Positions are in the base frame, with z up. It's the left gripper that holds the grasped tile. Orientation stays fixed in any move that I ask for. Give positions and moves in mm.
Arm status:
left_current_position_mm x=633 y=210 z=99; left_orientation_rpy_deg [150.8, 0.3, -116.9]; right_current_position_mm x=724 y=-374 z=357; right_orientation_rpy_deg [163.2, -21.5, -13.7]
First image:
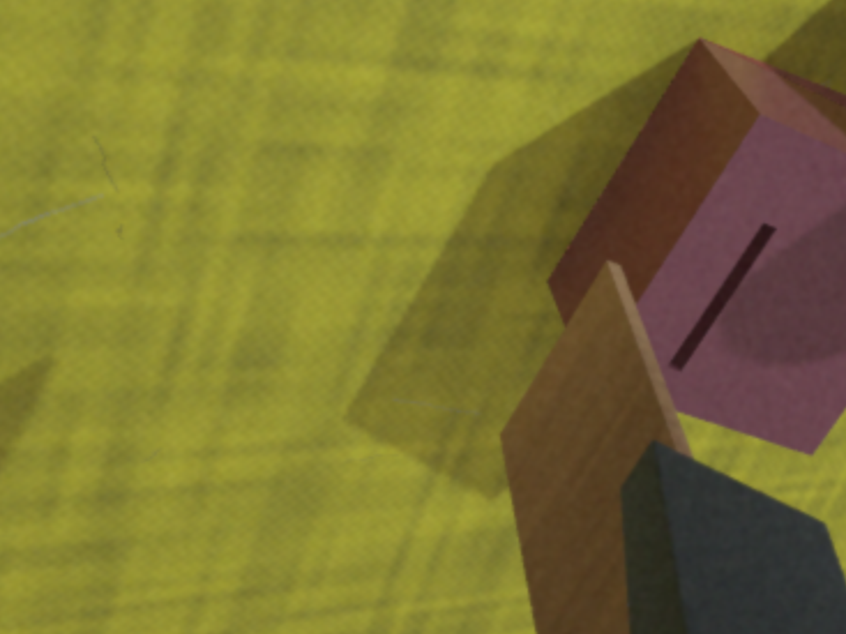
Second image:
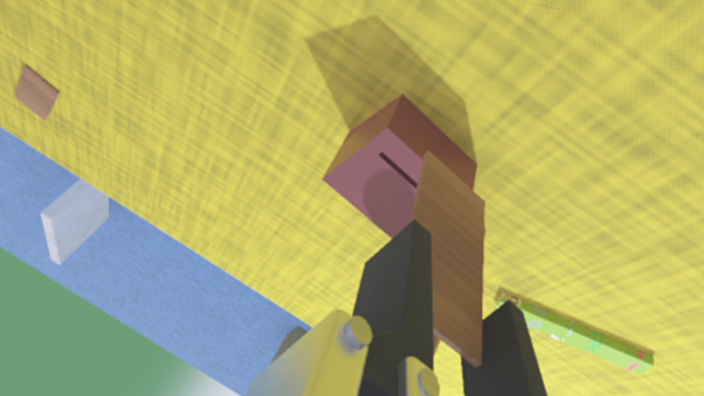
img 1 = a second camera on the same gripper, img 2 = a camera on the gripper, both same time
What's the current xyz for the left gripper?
x=633 y=210 z=99
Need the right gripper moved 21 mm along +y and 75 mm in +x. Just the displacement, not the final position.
x=75 y=21 z=0
